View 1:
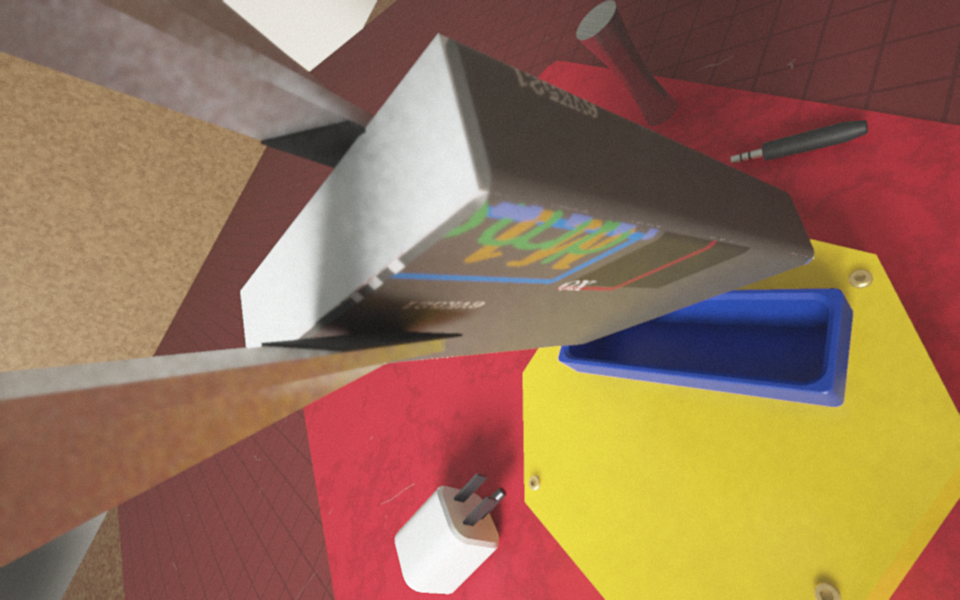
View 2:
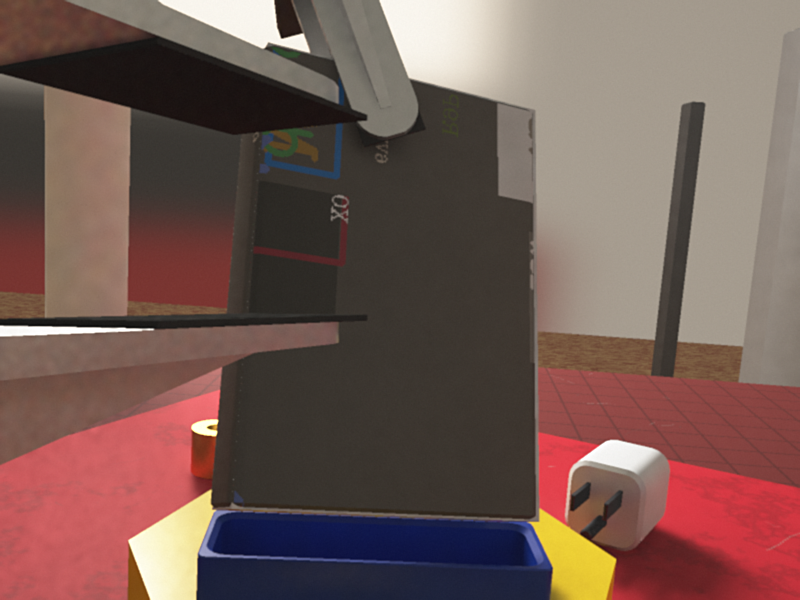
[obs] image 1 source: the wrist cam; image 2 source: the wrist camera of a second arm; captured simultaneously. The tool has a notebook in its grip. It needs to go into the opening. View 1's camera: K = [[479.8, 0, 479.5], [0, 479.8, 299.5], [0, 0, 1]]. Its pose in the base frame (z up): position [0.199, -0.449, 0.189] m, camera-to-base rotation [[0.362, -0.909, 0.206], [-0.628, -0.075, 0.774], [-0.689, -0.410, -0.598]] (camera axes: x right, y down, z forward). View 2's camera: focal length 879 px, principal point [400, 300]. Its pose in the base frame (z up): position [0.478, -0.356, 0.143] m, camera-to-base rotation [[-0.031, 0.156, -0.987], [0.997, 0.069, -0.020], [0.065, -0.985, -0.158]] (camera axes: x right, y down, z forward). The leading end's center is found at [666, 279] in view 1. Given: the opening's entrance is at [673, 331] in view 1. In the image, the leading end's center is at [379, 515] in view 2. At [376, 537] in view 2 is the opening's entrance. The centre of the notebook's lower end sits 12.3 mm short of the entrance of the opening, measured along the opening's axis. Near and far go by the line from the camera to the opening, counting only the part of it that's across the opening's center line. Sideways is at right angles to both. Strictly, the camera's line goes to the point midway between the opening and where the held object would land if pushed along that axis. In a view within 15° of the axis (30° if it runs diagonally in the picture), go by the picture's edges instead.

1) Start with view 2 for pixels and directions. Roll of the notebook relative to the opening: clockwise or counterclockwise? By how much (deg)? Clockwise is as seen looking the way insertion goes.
20° counterclockwise
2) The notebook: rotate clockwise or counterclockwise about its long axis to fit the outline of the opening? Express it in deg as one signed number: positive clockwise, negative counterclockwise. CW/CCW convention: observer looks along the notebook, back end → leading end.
20
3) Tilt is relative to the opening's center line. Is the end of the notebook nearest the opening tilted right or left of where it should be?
right
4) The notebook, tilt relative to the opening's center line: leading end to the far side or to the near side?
near side
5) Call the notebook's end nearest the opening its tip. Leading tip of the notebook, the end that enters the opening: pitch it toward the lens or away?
Away
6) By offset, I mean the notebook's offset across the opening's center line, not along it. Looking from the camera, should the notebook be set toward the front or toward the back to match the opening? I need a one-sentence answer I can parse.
It should be set toward the back.
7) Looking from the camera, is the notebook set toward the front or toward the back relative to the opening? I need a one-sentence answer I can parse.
It is set toward the front.
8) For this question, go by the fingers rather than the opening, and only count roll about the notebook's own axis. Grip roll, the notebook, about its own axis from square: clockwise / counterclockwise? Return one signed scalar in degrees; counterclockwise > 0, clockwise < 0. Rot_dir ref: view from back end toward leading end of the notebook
20
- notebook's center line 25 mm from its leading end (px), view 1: [625, 277]
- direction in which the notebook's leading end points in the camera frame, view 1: [0.75, 0.00, 0.66]
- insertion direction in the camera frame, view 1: [0.69, 0.41, 0.60]
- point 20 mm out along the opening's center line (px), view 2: [380, 468]
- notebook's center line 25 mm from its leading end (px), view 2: [382, 419]
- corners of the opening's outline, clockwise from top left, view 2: [223, 513], [523, 525], [541, 564], [209, 551]
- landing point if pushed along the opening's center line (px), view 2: [376, 560]
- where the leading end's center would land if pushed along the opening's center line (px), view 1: [681, 294]
